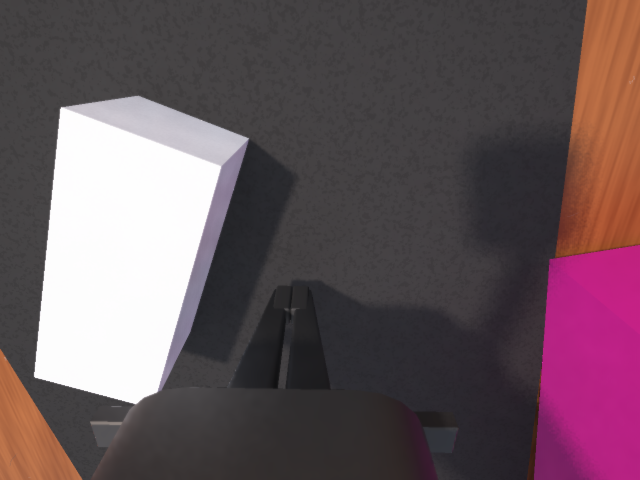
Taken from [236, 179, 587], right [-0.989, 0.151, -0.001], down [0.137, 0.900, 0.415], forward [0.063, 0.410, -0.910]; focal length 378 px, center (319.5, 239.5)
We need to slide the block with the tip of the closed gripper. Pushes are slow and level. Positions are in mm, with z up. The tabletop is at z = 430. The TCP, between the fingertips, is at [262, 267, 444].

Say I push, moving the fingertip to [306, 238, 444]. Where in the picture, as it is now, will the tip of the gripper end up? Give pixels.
[176, 247]

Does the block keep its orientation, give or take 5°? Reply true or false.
true
